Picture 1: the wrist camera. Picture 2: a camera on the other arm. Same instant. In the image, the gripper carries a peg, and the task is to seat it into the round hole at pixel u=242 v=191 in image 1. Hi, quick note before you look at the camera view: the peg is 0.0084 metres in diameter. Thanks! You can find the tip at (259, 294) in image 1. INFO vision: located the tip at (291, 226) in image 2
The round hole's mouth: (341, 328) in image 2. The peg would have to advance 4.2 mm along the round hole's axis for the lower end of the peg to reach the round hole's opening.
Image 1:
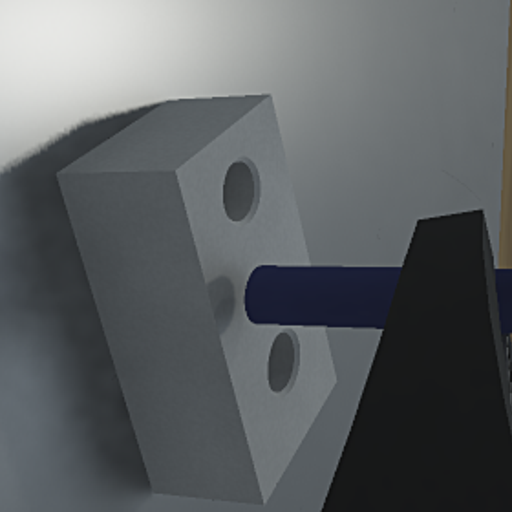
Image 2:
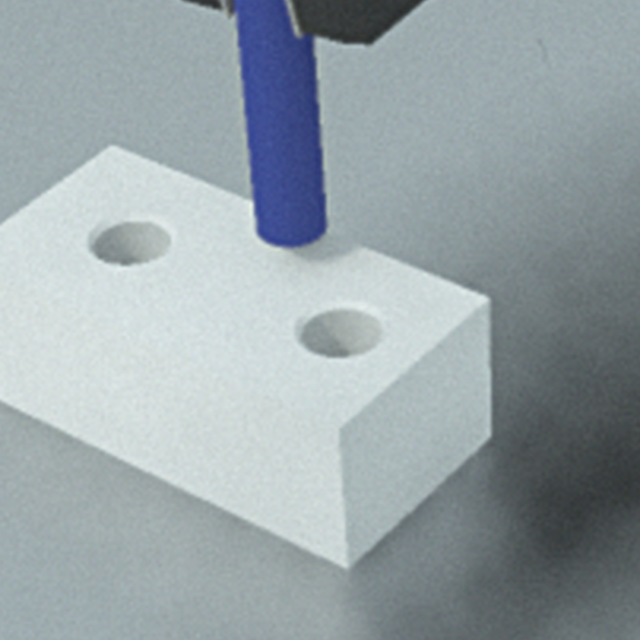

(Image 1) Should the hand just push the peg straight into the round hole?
No. Shift the peg 15.2 mm up in the image. Then slide it straight in.
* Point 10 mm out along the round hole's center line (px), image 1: (299, 190)
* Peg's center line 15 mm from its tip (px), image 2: (282, 115)
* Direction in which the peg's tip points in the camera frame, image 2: [0.06, 0.73, 0.68]
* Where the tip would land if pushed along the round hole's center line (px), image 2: (293, 256)
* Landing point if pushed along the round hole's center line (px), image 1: (235, 293)
